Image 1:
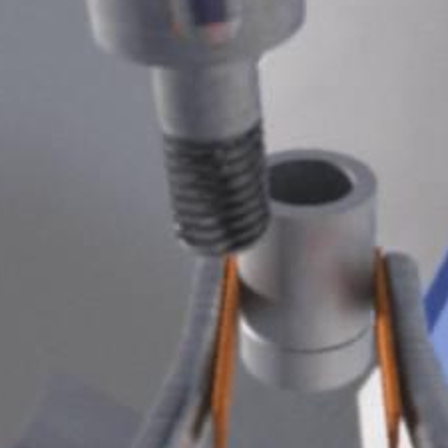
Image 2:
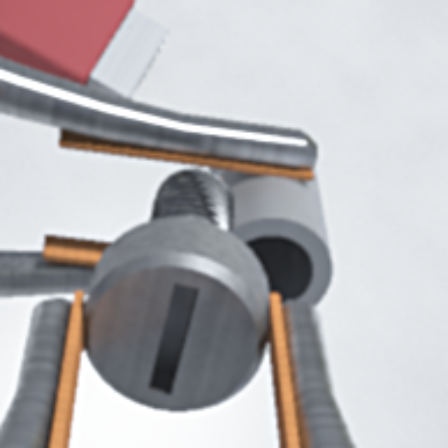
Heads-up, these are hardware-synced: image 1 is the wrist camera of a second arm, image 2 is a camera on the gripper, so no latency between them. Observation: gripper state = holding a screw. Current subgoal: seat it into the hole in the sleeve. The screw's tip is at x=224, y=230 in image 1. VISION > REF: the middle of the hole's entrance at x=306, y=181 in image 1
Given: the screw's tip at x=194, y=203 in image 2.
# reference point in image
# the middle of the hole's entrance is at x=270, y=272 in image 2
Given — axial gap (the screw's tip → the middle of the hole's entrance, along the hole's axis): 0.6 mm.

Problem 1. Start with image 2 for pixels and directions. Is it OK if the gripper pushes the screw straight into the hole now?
Not yet. Swing the screw's rear end 4 deg right and 4 deg to the far side, pivoting on its tip. Shift the screw 8.9 mm right and 10.9 mm to the far side. Then slide it straight in.

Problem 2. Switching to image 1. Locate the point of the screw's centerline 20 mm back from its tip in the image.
x=203, y=52

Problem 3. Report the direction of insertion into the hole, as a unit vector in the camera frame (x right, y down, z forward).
[0.00, 0.83, 0.55]

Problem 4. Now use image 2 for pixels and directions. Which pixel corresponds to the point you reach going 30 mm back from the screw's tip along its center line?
x=174, y=329

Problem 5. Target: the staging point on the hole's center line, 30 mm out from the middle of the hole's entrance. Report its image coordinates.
x=284, y=420

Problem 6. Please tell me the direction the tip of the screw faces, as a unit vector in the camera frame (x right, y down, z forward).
[0.07, -0.52, 0.85]

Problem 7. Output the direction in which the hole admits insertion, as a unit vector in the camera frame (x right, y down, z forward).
[0.00, -0.57, 0.82]

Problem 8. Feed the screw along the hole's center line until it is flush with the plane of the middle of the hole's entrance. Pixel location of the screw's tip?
x=194, y=200

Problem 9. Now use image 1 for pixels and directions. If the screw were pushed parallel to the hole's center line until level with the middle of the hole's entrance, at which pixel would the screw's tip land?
x=224, y=235
